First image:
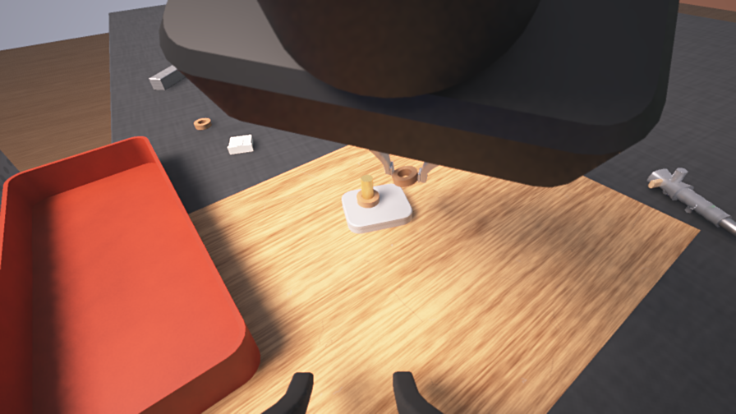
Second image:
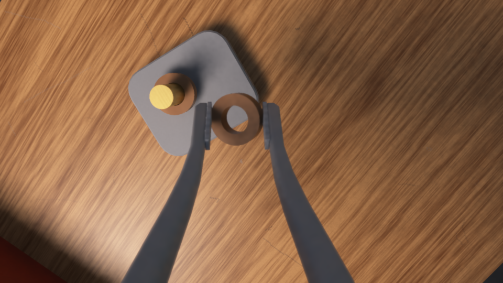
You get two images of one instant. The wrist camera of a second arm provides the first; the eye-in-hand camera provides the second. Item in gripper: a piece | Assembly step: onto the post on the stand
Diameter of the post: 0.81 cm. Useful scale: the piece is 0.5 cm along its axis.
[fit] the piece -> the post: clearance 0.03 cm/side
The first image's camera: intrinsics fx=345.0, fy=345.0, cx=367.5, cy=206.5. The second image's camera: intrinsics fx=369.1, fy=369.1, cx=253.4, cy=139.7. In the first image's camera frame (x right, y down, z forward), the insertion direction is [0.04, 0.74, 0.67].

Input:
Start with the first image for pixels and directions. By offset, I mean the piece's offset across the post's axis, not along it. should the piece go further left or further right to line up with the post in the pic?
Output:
further left
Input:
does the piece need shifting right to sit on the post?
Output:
no
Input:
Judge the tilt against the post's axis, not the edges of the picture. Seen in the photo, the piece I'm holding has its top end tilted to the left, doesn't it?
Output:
Yes
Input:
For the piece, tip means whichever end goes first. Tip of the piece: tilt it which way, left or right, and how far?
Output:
12.5° to the left
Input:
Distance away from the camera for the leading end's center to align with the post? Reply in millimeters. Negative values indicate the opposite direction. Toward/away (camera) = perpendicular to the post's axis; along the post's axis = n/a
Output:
13
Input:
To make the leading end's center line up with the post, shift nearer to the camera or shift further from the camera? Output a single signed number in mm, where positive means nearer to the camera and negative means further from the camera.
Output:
-13
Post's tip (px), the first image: (366, 178)
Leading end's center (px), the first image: (406, 179)
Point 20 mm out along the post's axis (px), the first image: (365, 152)
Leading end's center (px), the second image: (239, 117)
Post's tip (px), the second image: (161, 97)
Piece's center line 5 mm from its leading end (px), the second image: (234, 119)
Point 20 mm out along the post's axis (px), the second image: (139, 102)
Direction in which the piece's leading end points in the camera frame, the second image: [0.29, -0.18, 0.94]
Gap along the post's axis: 8 mm
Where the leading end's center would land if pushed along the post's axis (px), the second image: (242, 114)
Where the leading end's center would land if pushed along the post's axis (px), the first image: (405, 189)
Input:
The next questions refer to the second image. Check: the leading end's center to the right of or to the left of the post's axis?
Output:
Right
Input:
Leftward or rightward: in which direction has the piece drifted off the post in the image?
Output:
Rightward
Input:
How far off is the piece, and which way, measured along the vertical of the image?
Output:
6 mm toward the bottom
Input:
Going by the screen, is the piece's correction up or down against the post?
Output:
The correction is up on the screen.
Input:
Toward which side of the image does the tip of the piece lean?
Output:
Right
